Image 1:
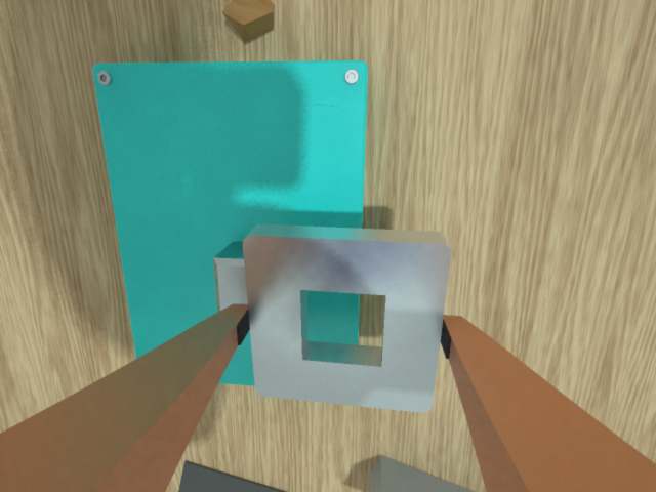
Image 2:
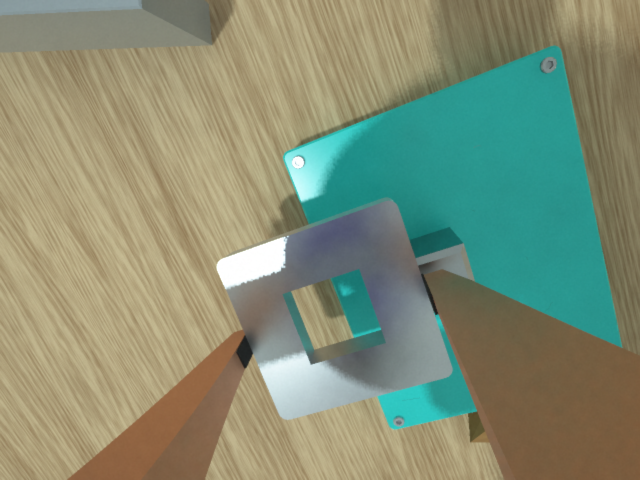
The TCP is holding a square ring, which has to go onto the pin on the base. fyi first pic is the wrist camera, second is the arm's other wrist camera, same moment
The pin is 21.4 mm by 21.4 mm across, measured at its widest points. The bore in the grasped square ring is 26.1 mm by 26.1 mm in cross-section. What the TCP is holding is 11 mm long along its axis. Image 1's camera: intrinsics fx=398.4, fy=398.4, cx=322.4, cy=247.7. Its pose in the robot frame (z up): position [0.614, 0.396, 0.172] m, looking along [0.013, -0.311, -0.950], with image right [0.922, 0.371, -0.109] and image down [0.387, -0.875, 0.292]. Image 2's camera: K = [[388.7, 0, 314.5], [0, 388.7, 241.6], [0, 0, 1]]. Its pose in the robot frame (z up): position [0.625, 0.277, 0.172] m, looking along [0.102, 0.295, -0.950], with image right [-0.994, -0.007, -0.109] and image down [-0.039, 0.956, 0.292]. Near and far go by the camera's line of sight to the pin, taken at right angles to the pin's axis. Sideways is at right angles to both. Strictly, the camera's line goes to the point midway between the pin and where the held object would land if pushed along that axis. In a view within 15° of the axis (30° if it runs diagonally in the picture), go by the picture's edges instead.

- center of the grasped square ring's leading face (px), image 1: (345, 311)
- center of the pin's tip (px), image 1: (242, 289)
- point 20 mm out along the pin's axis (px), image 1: (223, 315)
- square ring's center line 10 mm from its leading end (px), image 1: (342, 328)
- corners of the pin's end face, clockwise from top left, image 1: (217, 265), (265, 267), (267, 313), (220, 310)
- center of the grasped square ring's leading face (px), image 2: (335, 306)
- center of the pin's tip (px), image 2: (442, 283)
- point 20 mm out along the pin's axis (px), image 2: (455, 310)
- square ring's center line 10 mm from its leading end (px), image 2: (334, 317)
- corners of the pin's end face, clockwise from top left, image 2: (409, 268), (460, 252), (474, 298), (424, 312)
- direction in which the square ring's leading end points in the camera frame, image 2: [0.11, -0.20, 0.97]
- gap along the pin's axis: 3.6 mm
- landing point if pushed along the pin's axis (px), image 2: (336, 301)
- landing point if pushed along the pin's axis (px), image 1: (345, 307)

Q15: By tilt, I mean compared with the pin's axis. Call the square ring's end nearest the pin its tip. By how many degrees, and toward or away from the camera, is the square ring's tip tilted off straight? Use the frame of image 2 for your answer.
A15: 5 degrees, away from the camera.

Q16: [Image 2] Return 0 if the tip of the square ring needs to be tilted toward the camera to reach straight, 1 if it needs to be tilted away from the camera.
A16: 0

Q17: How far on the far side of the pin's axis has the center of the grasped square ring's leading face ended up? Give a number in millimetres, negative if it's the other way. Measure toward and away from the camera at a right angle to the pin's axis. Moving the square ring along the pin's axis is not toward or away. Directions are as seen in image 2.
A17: 1.4

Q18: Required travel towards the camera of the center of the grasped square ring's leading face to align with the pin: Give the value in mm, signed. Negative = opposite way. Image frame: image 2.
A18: 1.4

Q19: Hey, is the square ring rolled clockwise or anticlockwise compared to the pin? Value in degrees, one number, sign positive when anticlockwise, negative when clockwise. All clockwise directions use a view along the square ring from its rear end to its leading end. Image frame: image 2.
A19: 0
